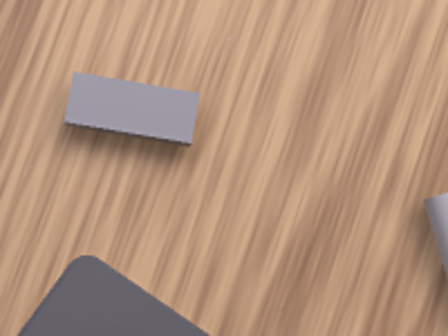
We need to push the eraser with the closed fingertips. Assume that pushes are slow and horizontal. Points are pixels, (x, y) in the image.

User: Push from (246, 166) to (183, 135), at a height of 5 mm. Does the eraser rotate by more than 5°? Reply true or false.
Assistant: false
